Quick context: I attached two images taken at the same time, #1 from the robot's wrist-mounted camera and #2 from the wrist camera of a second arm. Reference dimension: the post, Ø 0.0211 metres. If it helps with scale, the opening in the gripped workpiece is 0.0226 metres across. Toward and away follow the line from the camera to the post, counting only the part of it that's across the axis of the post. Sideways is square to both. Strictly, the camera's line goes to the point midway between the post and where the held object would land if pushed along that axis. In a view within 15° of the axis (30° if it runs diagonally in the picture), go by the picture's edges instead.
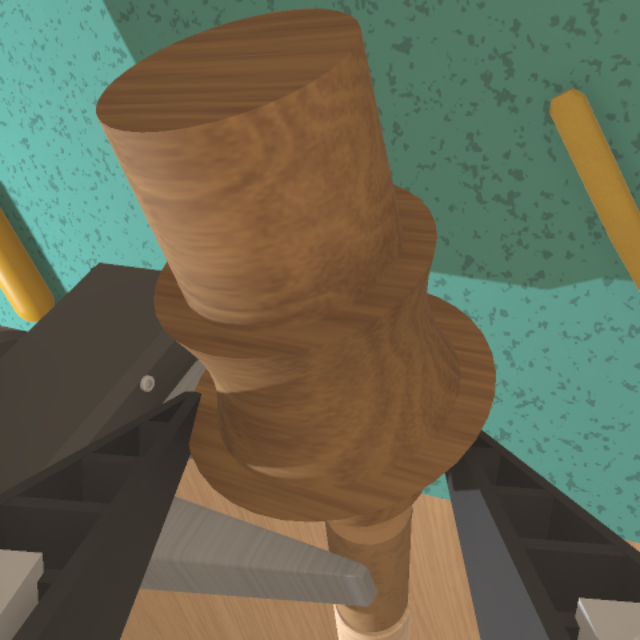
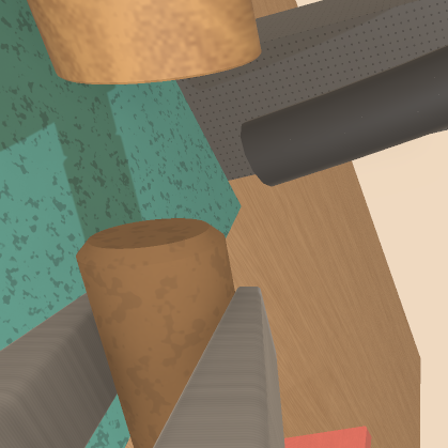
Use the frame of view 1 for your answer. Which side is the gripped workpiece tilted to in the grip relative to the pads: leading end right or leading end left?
right
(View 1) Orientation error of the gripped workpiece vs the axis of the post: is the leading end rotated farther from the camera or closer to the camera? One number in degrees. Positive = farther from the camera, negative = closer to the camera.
-6
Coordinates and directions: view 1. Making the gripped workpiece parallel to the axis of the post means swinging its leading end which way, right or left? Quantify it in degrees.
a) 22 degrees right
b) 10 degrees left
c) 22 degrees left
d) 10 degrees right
b
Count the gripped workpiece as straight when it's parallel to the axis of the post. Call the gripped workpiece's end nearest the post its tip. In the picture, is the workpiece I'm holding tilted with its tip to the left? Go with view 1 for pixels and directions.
No
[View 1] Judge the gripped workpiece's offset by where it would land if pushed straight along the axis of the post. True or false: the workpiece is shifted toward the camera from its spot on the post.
True
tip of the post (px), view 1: (366, 498)
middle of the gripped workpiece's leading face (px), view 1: (364, 469)
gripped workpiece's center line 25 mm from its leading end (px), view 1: (335, 385)
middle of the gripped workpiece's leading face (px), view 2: (164, 61)
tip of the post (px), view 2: (150, 232)
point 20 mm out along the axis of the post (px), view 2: (117, 91)
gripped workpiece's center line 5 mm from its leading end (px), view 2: (152, 21)
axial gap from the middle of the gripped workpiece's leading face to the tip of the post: 23.6 mm
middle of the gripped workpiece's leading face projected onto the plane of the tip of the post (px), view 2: (197, 226)
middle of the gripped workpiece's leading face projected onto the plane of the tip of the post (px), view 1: (367, 525)
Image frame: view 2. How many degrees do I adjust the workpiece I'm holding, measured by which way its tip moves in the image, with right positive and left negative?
-5°
